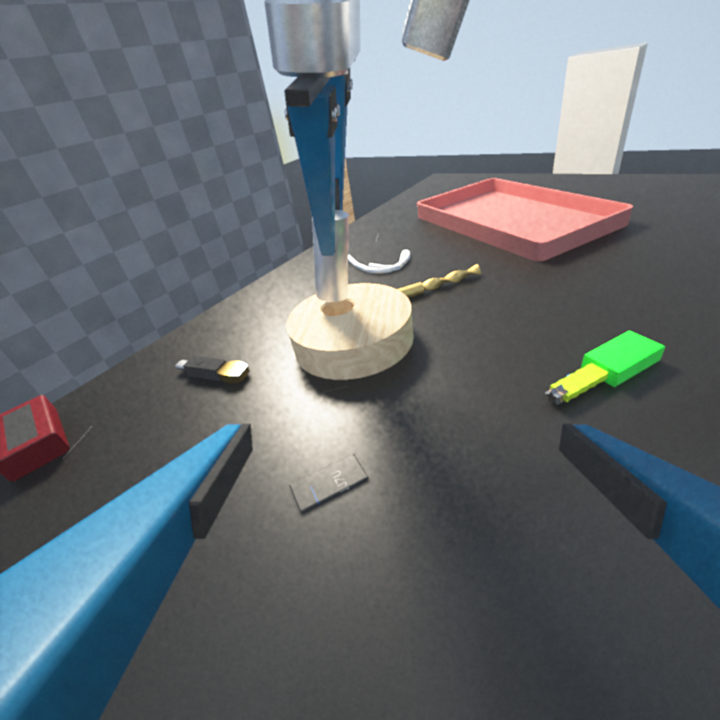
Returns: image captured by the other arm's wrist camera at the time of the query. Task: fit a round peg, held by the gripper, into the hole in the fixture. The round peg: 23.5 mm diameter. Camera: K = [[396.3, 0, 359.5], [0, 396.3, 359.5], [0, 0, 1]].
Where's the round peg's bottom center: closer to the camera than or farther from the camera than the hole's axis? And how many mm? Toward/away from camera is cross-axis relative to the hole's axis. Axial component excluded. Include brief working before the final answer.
Bottom at (331, 294), hole at (337, 306)
Gap along the axis ≈ 10.0 mm
Pushed straight in, it lands at (334, 306)
Its miss has a component of 0.4 px farther from the camera
Scale that way ≈ 0.65 px/mm
Offset = 0.4 / 0.65 = 0.6 mm
Answer: Farther, 0.6 mm
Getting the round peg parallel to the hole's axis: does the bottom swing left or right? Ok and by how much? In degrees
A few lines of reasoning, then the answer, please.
Bottom at (331, 294)
20 mm back along its center line: (331, 268)
If it were straight, that would be at (326, 269)
The difference has a component of 5.0 px right
At about 1.44 px/mm, that's 5.0 / 1.44 = 3.5 mm
Its back end leans asin(3.5 / 20) = 10° that way, so its bottom points left
Answer: Right, 10 deg
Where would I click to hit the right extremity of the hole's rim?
(353, 303)
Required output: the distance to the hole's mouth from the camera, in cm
29.7 cm
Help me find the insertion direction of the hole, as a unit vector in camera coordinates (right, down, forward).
[0.15, 0.79, 0.60]
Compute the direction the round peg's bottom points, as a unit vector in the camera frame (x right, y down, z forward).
[-0.02, 0.81, 0.59]
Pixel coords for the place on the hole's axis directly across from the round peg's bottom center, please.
(335, 294)
